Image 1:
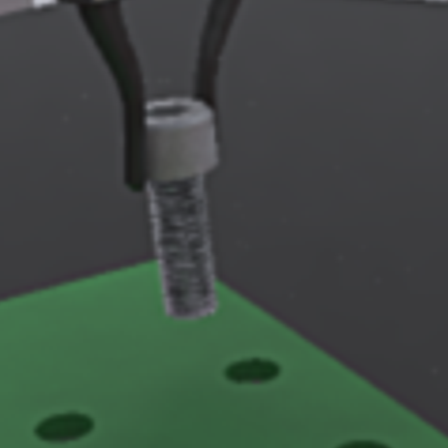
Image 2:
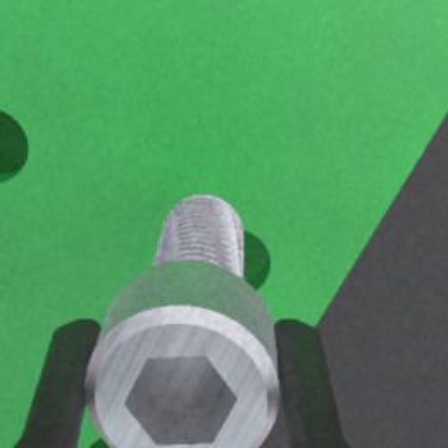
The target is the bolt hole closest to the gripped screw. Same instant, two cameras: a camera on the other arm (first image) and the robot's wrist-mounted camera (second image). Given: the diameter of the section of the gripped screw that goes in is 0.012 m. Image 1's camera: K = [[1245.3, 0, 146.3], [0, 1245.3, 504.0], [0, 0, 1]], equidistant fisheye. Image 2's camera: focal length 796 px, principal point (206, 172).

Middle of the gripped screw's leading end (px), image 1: (191, 309)
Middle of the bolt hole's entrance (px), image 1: (252, 371)
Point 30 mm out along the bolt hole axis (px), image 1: (243, 244)
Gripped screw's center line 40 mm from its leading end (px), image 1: (169, 136)
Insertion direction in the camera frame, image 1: [0.10, 0.84, 0.53]
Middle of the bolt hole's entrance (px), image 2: (233, 264)
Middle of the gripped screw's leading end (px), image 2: (203, 230)
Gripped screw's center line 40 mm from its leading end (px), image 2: (184, 371)
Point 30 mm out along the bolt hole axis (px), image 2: (240, 352)
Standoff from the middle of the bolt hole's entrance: 1.5 cm
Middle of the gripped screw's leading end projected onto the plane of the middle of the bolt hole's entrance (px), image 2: (203, 199)
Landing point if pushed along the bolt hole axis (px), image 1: (196, 369)
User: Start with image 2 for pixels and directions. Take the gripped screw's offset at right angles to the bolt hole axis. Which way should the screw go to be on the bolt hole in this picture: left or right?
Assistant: right
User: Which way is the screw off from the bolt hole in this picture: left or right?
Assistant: left
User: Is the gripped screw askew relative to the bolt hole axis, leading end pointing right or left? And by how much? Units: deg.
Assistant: Right, 2°
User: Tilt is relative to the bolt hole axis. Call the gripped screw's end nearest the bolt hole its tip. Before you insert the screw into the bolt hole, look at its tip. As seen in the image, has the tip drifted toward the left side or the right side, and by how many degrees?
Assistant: The right side, 2 degrees
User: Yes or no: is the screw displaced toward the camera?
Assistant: Yes
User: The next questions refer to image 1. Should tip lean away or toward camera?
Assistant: toward
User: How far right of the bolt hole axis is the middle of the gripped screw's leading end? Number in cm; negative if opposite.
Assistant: -1.2
